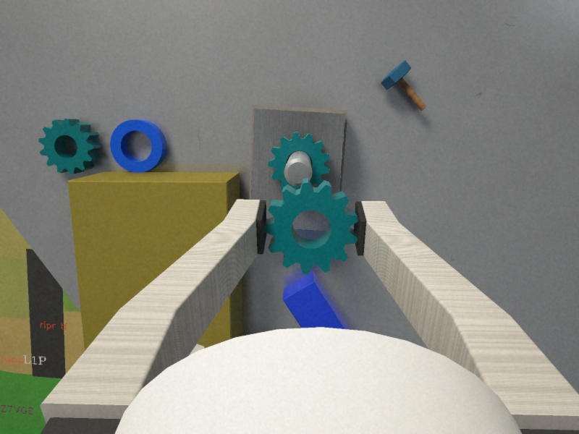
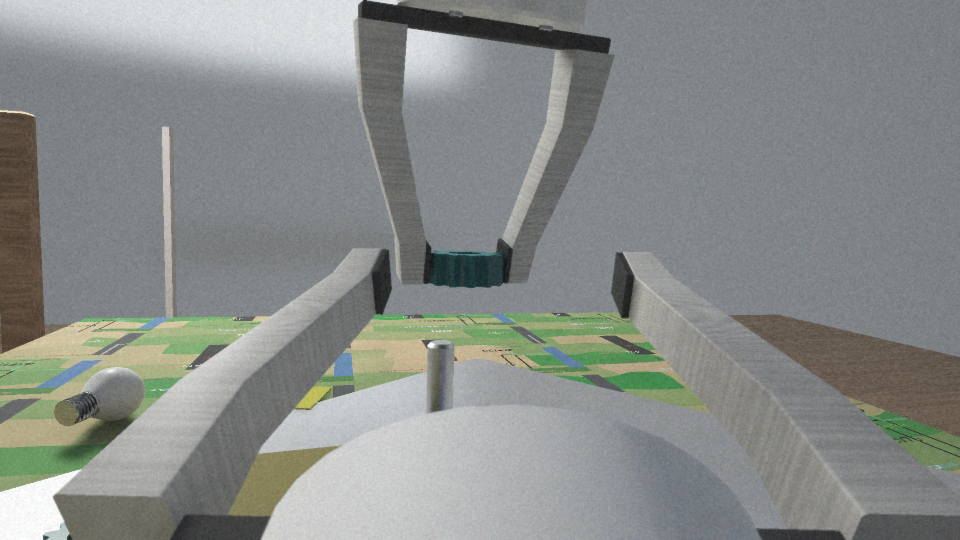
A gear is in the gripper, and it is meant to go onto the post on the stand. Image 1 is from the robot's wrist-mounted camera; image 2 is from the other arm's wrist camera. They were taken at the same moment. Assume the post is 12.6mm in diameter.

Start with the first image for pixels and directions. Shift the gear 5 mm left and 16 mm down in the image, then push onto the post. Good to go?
No. That move goes the wrong way. Shift the gear 5 mm left and 16 mm up in the image. Then guide it straight on.
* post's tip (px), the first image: (298, 172)
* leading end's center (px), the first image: (310, 221)
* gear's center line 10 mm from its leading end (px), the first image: (311, 227)
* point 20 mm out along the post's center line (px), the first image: (297, 178)
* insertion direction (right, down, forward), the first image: [0.03, -0.20, 0.98]
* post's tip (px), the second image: (441, 342)
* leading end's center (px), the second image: (464, 282)
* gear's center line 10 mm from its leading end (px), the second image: (464, 260)
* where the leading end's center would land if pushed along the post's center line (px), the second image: (461, 349)
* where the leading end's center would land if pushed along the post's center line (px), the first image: (309, 207)
